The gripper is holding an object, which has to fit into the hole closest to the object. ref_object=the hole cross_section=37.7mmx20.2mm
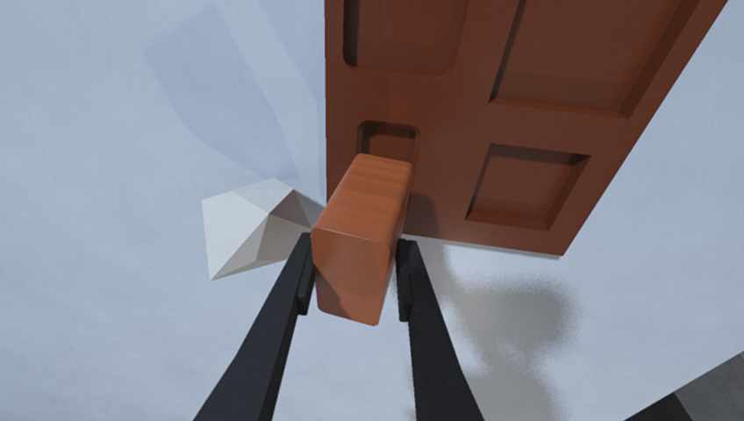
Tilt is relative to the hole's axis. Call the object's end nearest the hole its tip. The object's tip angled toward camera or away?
toward

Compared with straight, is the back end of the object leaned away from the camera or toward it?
Away from the camera

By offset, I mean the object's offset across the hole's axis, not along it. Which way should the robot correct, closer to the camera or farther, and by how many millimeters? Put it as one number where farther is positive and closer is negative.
-2 mm

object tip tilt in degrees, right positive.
7.5
